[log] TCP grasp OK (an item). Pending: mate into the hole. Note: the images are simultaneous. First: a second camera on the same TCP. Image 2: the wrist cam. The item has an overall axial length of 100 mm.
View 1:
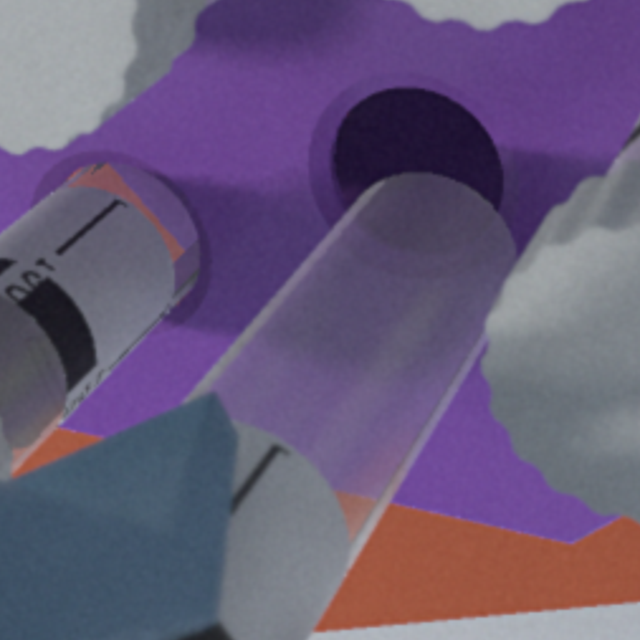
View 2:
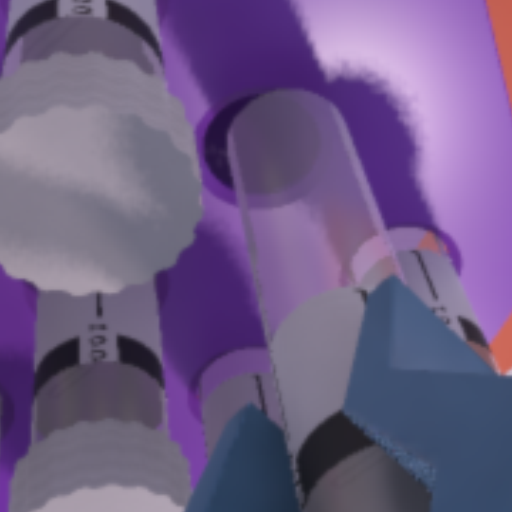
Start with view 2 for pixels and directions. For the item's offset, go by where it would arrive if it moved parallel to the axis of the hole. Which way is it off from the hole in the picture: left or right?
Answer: Right

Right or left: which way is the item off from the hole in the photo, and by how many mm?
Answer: Right, 4 mm

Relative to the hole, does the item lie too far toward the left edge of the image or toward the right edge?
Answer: It lies too far toward the right edge.

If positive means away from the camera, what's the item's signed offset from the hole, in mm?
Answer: -5 mm

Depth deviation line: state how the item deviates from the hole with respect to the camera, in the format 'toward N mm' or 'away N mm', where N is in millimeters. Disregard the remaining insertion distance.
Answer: toward 5 mm
